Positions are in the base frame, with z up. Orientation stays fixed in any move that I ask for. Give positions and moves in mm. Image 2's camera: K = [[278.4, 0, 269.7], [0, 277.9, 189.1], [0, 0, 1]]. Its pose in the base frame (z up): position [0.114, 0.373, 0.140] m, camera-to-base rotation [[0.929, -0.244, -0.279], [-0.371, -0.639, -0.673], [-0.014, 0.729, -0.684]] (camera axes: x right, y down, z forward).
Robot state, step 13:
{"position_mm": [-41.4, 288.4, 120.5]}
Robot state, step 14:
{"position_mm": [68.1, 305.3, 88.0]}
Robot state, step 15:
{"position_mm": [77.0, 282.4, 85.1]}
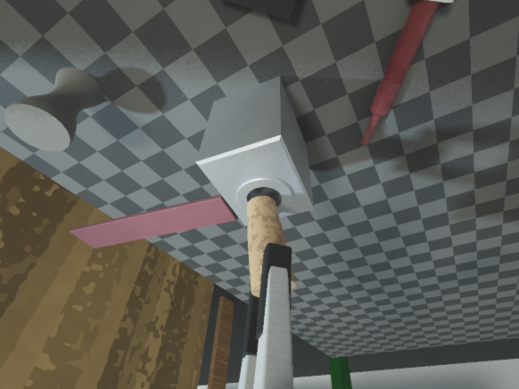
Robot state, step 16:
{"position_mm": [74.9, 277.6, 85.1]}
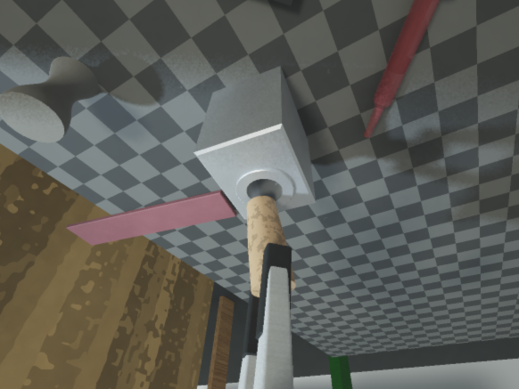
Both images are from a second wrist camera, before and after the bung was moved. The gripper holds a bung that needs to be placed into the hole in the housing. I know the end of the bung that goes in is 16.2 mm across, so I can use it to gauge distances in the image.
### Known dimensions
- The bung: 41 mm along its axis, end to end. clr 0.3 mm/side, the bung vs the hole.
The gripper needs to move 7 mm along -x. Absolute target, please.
[67.9, 277.6, 85.1]
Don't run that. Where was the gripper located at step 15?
[77.0, 282.4, 85.1]
